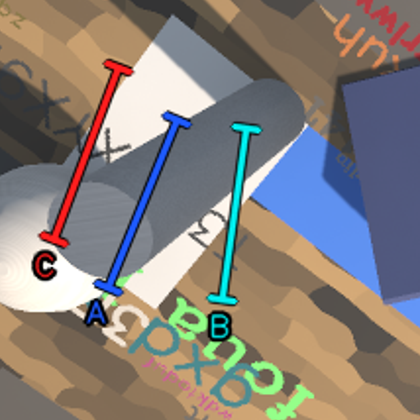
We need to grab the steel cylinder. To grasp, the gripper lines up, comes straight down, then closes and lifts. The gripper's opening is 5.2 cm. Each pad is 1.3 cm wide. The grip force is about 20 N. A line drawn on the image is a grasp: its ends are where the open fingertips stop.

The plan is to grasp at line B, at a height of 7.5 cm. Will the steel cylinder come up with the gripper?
No
